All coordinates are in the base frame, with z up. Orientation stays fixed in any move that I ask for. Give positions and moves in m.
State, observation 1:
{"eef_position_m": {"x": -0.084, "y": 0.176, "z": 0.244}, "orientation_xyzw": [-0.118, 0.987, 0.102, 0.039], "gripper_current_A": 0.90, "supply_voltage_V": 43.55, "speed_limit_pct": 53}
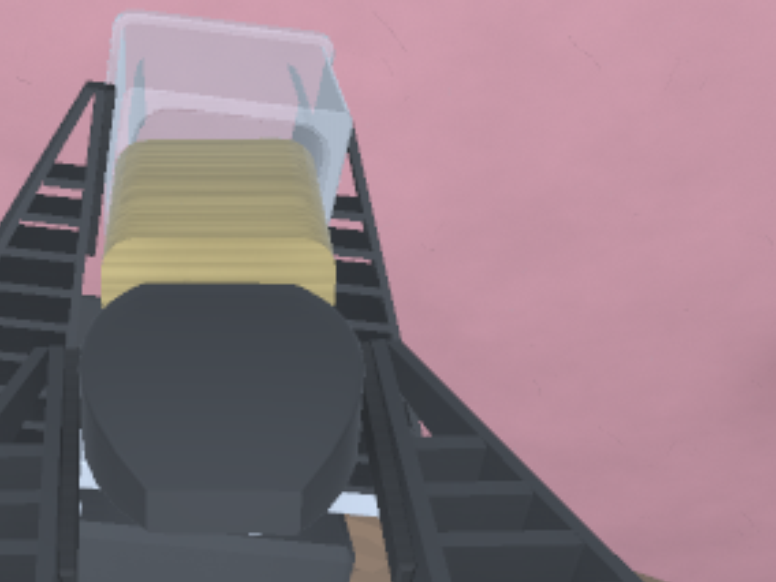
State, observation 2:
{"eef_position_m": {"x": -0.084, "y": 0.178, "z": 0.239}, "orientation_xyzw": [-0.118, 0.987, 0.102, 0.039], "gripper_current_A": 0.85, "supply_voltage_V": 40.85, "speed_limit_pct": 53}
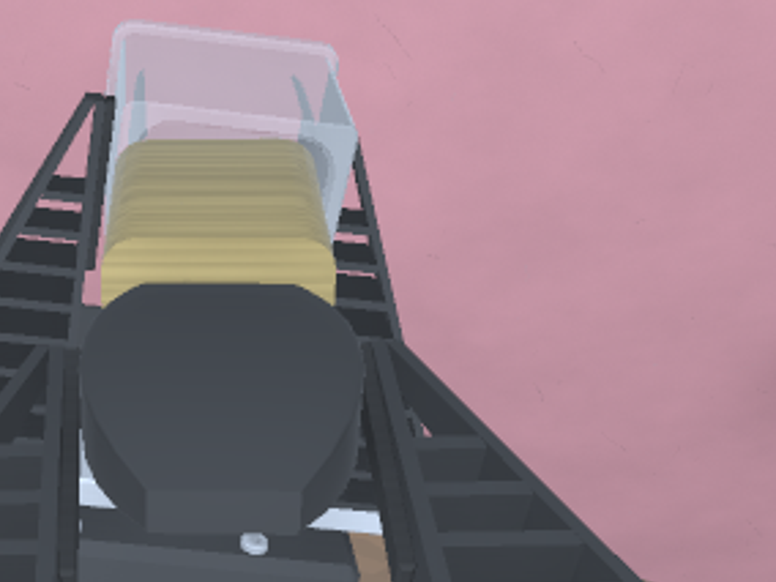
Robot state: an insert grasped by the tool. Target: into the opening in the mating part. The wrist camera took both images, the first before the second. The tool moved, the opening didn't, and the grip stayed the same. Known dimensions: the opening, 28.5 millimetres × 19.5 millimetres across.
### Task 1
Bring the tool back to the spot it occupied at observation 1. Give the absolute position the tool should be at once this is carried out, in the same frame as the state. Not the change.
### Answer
{"x": -0.084, "y": 0.176, "z": 0.244}
